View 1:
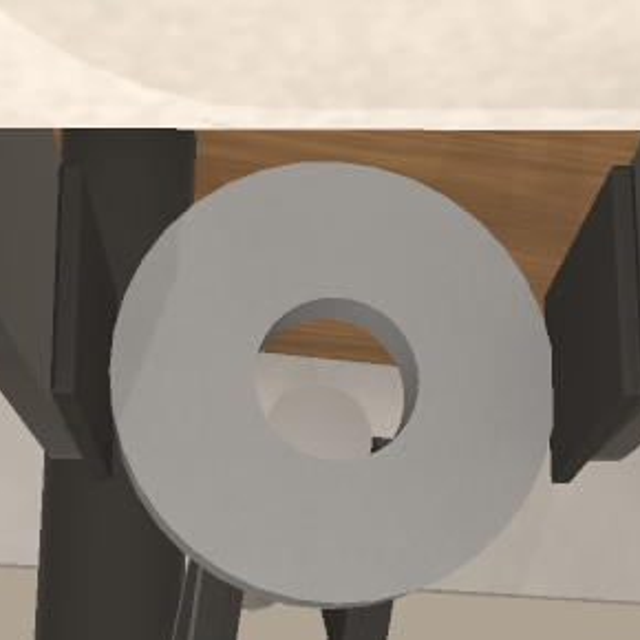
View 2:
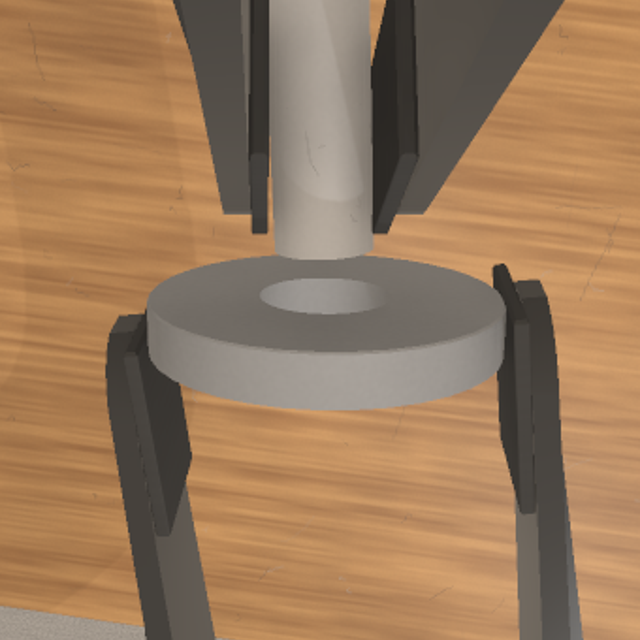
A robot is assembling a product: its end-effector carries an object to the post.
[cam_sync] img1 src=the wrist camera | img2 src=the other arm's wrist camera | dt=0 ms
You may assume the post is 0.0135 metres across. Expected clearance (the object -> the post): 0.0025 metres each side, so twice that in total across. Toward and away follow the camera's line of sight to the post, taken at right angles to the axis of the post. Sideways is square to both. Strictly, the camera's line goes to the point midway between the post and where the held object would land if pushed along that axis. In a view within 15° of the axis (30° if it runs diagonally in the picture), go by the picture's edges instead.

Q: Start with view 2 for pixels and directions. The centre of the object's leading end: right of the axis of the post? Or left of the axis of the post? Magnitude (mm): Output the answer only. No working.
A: 0 mm
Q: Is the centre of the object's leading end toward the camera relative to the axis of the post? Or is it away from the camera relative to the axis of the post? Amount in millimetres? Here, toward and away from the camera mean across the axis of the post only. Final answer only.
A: Away, 3 mm
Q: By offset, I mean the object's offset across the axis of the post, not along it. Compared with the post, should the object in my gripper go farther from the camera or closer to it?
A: It should go closer to the camera.
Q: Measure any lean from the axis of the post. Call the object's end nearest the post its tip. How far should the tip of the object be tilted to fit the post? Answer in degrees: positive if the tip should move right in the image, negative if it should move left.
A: -3°
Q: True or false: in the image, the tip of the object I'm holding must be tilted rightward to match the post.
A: False
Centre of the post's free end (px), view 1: (317, 437)
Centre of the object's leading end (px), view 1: (326, 395)
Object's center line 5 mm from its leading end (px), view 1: (333, 384)
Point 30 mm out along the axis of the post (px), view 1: (351, 368)
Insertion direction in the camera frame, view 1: [-0.07, 0.10, 0.99]
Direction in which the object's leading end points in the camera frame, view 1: [-0.11, 0.10, 0.99]
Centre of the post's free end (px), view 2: (324, 248)
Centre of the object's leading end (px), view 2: (325, 294)
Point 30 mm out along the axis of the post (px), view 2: (330, 450)
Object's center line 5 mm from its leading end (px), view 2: (324, 328)
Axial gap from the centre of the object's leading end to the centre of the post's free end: 8 mm
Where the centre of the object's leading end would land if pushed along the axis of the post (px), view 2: (323, 242)
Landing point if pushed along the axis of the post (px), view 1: (319, 411)
